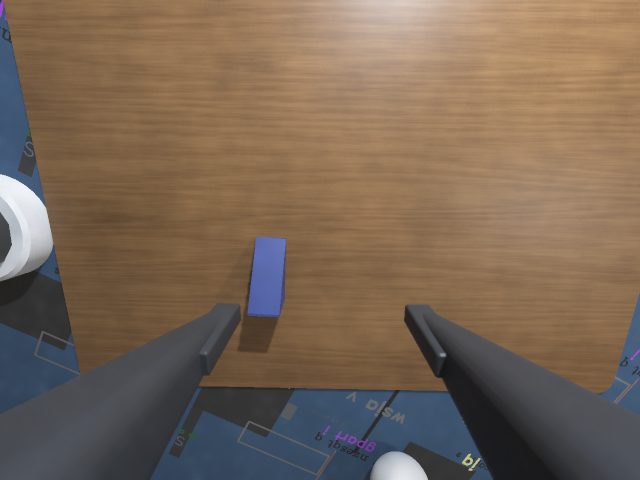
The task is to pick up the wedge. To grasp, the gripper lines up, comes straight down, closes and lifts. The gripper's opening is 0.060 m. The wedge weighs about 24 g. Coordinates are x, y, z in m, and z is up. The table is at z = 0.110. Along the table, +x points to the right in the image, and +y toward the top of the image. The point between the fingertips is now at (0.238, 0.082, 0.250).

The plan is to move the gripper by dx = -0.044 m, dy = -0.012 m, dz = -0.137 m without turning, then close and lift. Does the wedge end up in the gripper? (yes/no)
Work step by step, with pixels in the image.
Open fingertips: (237, 248) and (306, 248)
Their height above the table: 0.003 m
Way in: clear.
The fingers overlap it by 0.006 m from their tips.
Width at the pads: 0.024 m
Once gripped, the pads press on it head-on.
Weight: about 24 g
Center of mass: (268, 282), 0.027 m horizontally from the middle of where it's gripped
The pads can hold that.
Answer: yes

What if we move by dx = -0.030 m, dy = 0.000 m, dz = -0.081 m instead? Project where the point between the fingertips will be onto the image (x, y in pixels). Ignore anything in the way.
(277, 252)

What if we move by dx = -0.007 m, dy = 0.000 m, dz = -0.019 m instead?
(307, 291)

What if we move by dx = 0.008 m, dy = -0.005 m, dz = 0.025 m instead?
(351, 369)

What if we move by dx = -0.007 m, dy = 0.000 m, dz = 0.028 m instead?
(295, 360)
